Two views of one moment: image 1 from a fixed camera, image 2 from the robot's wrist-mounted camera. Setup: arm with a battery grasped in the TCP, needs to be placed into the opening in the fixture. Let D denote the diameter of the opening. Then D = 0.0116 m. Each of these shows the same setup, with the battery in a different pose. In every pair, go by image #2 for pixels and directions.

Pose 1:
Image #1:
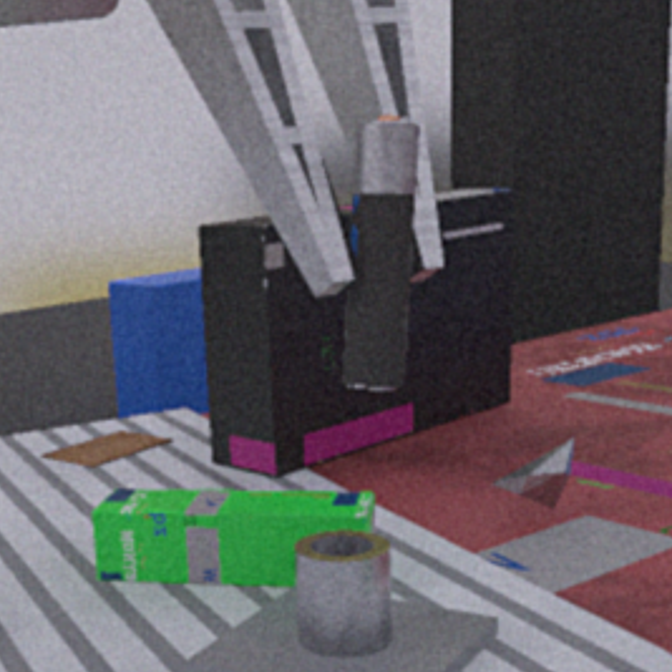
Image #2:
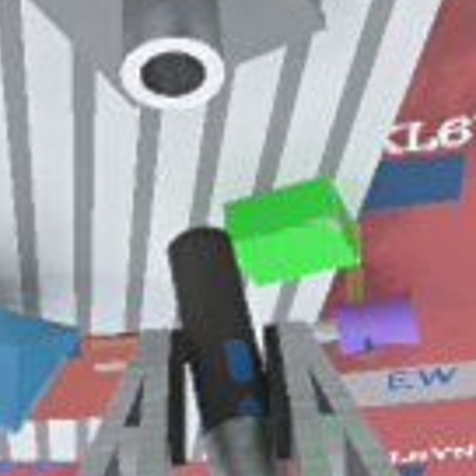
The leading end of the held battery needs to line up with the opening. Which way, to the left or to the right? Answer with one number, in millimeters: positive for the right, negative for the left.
-3.1
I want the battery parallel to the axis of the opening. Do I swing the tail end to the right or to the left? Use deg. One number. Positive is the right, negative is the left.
-8
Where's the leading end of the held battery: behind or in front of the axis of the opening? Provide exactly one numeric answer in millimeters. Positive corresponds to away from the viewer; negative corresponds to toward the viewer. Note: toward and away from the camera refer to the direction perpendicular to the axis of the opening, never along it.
+6.2
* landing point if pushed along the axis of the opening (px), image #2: (192, 98)
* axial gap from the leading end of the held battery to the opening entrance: 30.6 mm

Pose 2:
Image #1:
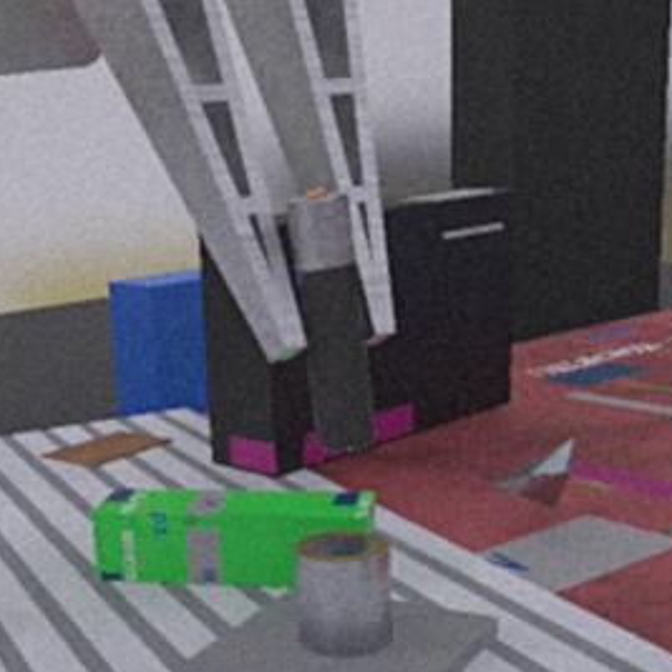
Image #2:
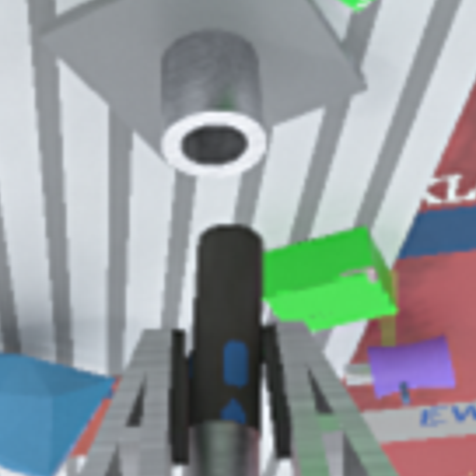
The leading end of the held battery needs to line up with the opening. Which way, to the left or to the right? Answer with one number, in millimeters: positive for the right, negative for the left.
-1.7
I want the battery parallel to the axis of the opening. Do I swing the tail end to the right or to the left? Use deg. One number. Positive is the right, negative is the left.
+5
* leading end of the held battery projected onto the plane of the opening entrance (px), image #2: (224, 145)
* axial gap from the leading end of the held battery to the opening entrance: 19.3 mm

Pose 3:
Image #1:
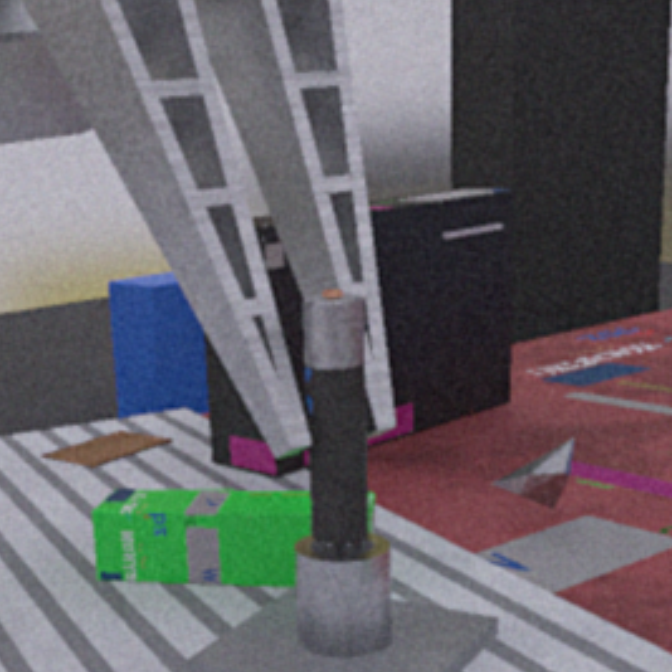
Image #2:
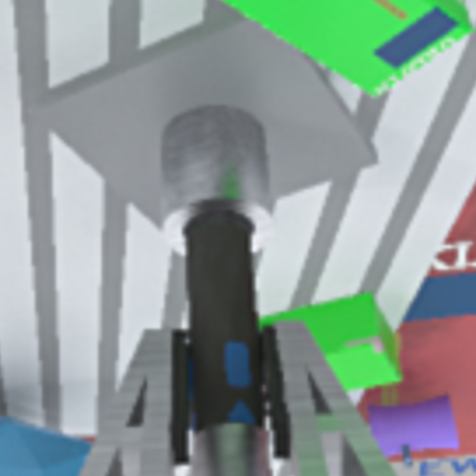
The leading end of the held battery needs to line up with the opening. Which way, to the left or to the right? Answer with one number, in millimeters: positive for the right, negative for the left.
+0.2
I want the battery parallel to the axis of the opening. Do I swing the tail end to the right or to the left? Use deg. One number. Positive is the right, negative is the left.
0
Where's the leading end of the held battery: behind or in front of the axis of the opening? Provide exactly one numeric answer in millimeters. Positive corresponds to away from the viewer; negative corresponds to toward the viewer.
-0.3
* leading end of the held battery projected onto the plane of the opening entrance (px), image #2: (217, 229)
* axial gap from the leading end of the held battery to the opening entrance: 1.8 mm

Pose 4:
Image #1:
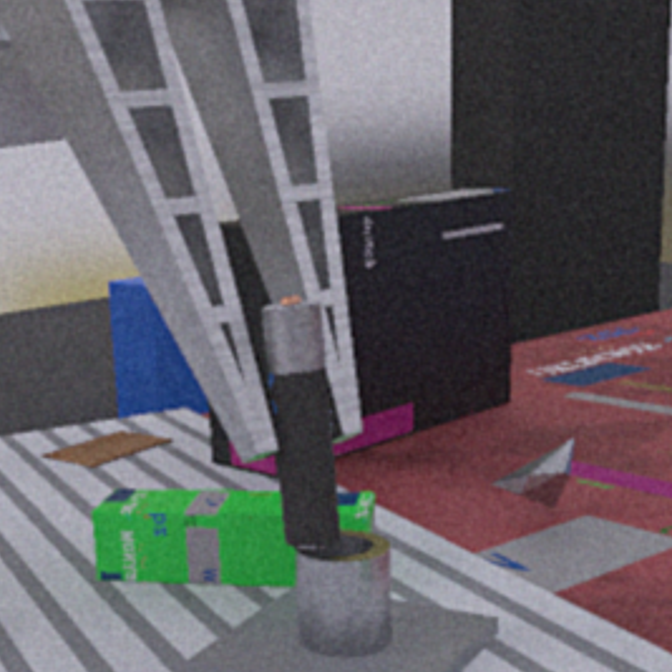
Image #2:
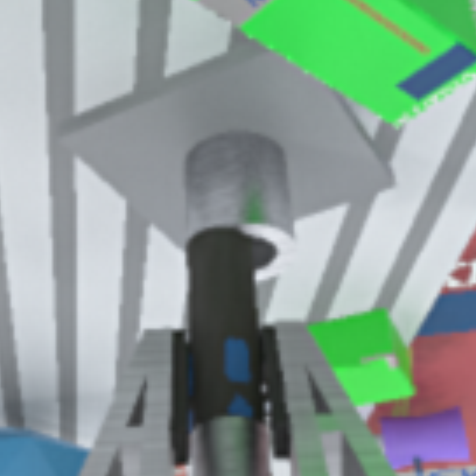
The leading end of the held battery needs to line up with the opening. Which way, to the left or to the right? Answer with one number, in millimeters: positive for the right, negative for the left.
+3.5
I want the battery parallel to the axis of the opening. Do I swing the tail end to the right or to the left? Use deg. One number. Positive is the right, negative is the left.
0
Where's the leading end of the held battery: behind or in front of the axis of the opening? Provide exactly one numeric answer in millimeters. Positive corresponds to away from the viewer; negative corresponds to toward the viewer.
-4.2
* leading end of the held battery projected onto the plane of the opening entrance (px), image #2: (219, 242)
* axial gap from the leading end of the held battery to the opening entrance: 0.5 mm

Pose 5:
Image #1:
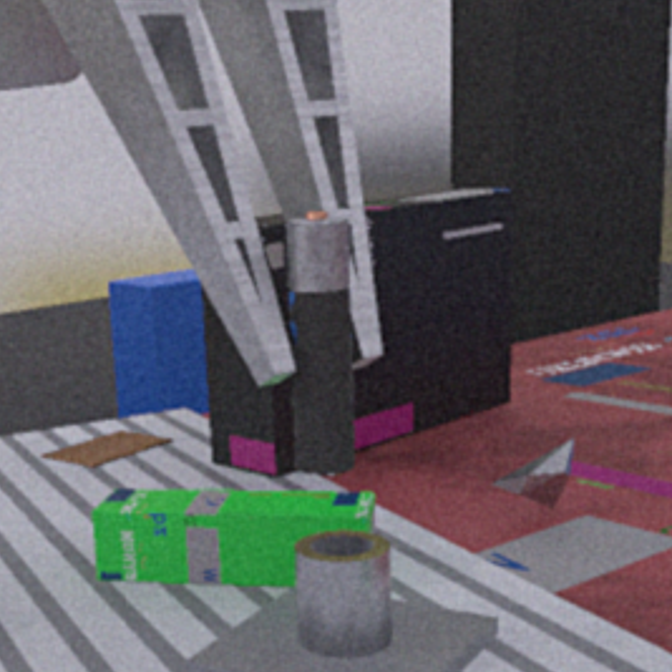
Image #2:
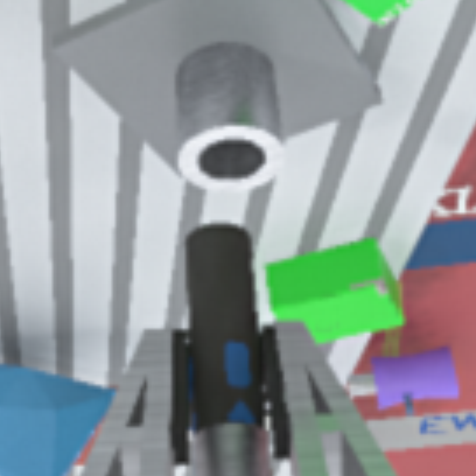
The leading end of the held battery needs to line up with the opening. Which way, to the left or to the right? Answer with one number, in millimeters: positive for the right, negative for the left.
+3.1
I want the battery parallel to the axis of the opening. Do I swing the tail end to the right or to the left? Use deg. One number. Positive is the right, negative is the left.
0
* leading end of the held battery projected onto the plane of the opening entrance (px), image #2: (213, 161)
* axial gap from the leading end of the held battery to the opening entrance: 15.4 mm

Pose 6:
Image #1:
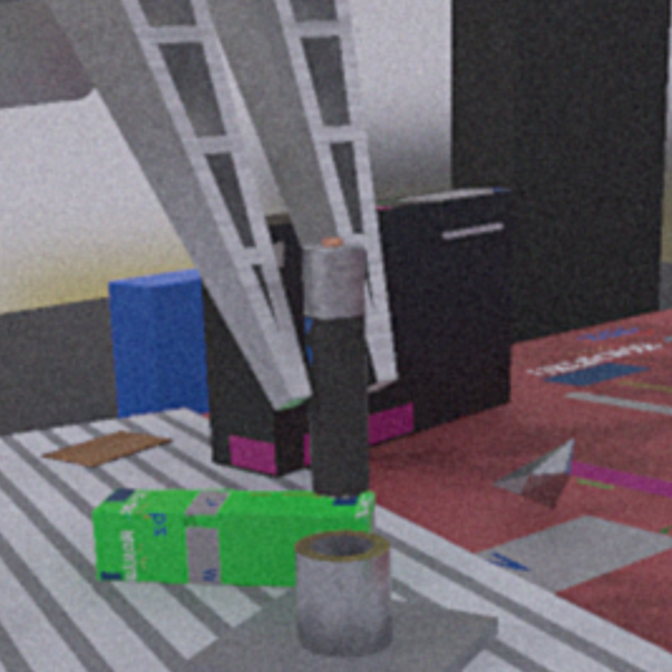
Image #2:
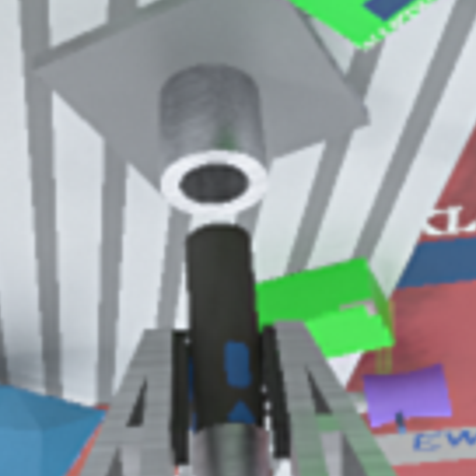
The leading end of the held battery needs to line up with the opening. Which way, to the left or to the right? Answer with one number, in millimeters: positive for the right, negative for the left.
0.0
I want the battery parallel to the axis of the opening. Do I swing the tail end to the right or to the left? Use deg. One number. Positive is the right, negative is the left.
0
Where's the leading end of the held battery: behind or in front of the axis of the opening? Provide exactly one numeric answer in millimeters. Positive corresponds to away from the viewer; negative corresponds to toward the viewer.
0.0
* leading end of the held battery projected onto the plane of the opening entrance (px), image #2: (214, 184)
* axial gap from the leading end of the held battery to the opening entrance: 10.6 mm
